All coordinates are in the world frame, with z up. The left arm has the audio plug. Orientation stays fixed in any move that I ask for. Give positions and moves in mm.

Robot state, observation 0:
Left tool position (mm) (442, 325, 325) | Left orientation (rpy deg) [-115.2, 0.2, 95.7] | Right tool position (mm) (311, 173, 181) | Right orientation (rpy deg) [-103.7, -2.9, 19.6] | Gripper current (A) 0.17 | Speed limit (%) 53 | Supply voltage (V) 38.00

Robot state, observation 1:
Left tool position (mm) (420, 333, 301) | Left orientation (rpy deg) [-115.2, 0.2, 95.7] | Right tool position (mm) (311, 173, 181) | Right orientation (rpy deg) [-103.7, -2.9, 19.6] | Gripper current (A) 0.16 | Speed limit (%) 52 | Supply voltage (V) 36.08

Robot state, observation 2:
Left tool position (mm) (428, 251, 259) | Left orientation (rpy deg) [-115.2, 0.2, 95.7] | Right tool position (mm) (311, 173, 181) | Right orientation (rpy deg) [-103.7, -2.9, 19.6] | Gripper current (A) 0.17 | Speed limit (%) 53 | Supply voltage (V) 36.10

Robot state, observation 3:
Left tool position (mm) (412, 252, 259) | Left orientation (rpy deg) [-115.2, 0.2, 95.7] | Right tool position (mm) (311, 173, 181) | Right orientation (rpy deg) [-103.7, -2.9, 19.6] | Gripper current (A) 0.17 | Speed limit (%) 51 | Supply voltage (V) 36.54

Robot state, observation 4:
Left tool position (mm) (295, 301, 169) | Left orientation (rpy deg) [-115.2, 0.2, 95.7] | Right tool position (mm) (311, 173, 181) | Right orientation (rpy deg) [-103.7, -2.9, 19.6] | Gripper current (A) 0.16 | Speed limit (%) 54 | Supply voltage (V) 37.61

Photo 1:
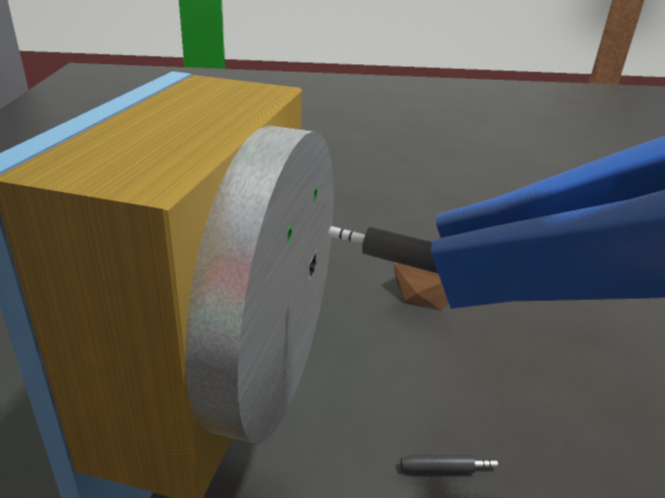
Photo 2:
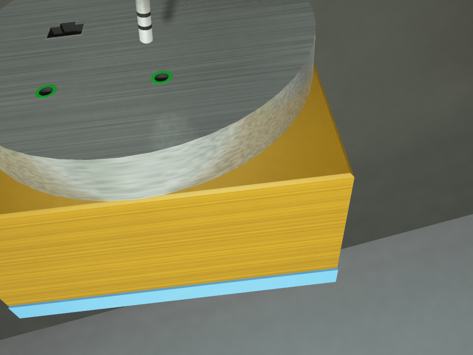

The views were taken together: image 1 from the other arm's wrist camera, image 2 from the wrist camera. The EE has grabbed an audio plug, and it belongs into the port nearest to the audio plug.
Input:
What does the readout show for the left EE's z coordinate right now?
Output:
169
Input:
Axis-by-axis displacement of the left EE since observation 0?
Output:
(-147, -24, -156)
